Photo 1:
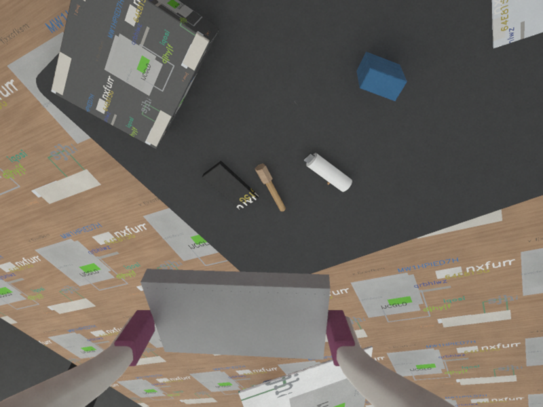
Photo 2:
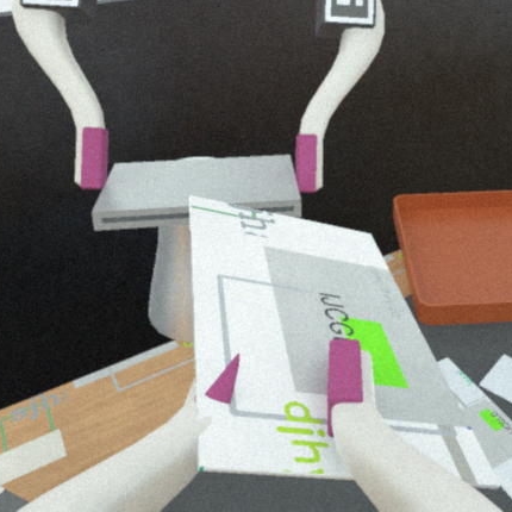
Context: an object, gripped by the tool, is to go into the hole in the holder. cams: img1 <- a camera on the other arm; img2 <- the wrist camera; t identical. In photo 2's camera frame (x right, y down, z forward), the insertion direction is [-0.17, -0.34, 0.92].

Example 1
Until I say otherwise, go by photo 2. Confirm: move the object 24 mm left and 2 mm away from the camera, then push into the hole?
Not yet. Tilt the object's rear end 4 deg left and 4 deg towards the camera, pivoting on its tip. Roll it 20 deg counterclockwise, as seen from its rear end. Then make that move, and push it straight in.
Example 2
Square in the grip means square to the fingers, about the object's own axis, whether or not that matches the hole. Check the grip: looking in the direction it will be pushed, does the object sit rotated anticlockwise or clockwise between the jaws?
It sits rotated clockwise between the jaws.
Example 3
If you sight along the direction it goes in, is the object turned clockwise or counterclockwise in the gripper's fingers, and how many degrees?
Clockwise, 21 degrees
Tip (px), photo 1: [307, 368]
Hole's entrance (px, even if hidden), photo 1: [243, 348]
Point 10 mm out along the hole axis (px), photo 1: [245, 363]
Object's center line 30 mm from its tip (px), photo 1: [310, 401]
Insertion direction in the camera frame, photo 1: [-0.03, -0.81, -0.58]
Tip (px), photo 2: [284, 216]
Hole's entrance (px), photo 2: [199, 214]
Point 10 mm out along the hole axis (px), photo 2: [198, 230]
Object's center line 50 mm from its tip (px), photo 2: [319, 333]
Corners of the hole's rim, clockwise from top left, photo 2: [103, 218], [291, 206], [291, 211], [103, 223]
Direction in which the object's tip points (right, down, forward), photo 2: [-0.23, -0.41, 0.88]
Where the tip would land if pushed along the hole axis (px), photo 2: [282, 204]
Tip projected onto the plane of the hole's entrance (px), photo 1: [307, 355]
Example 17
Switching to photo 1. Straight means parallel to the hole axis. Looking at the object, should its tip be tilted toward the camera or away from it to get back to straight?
away
